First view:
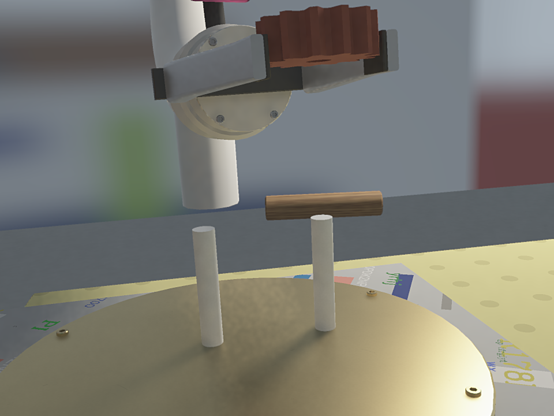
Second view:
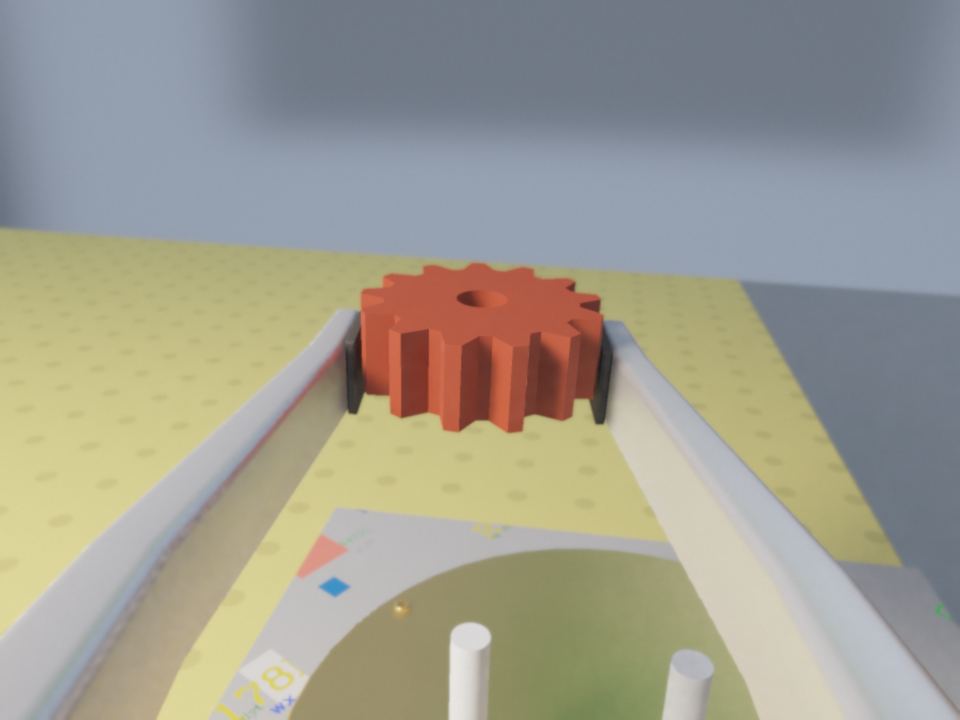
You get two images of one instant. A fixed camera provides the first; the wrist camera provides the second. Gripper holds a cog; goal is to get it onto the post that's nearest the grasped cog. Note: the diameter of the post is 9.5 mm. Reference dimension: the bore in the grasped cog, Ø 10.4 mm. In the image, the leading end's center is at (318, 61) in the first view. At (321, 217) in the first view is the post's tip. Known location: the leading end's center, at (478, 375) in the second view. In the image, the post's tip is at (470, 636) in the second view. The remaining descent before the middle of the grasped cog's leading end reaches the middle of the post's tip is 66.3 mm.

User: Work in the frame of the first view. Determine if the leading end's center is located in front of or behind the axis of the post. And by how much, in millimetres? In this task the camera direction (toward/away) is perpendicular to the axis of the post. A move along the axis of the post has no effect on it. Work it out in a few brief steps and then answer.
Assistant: The first view: leading end at (318, 61), post at (321, 217)
The second view: leading end at (478, 375), post at (470, 636)
Let g be the gap along the axis, d the offset away from the first view's camera, and s the offset to the right in the first view
s ≈ 0.9 mm
In the first view it looks 63.8 mm out along the axis: 0.97 g + 0.24 d = 63.8
In the second view it looks 51.5 mm out along the axis: 0.75 g - 0.6 d + 0.26 s = 51.5
Solving: g = 66.4 mm, d = -2.5 mm
So: 2.5 mm in front
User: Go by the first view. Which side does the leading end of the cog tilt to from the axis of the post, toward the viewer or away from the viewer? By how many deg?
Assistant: 3° toward
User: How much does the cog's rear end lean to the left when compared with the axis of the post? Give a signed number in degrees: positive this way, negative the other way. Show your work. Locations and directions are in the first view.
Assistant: Leading end at (318, 61)
10 mm back along its center line: (316, 35)
If it were straight, that would be at (317, 35)
The difference has a component of 0.8 px to the left
At about 2.48 px/mm, that's 0.8 / 2.48 = 0.3 mm
Its rear end leans asin(0.3 / 10) = 2° that way, so its leading end points to the right
So: 2
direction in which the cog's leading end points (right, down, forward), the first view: [0.08, 0.98, 0.17]
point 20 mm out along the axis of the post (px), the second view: (472, 566)
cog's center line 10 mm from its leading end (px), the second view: (480, 331)
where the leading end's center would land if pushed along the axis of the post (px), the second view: (471, 629)
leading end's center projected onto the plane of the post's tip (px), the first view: (323, 218)
